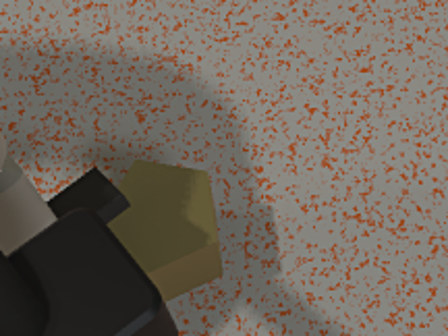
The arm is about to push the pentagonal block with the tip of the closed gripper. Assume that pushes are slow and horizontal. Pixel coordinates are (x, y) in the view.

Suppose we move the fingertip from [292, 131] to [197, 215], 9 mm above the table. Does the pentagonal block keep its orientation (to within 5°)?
Yes.
